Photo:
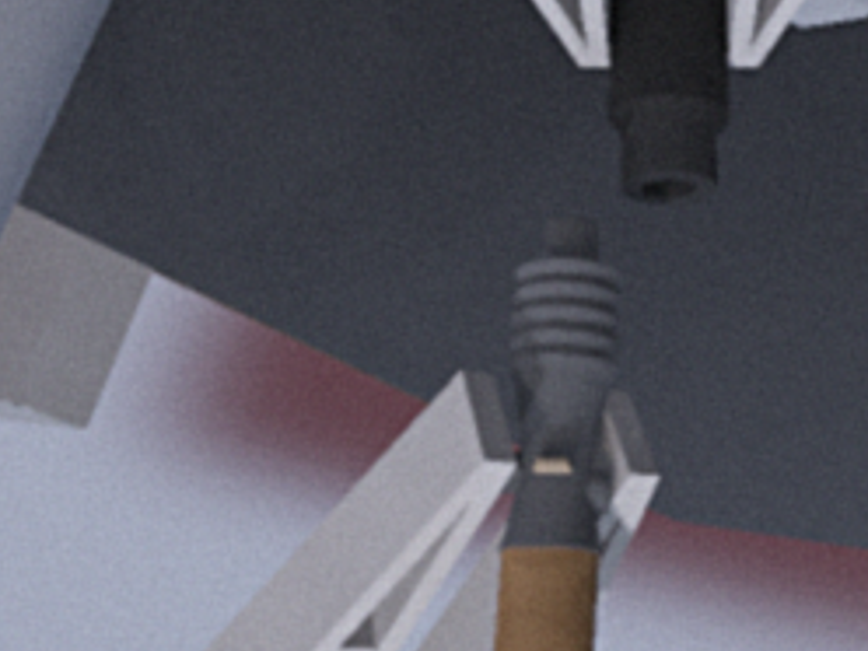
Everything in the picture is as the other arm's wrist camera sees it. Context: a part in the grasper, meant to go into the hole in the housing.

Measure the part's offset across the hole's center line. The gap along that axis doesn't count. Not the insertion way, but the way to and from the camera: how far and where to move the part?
5.5 mm farther from the camera

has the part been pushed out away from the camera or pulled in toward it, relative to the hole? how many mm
pulled in toward the camera, 5.5 mm

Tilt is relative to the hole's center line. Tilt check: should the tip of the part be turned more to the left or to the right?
left

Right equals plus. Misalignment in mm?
-9.5 mm

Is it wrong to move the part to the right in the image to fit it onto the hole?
No

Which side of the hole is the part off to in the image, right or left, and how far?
Left, 9.5 mm
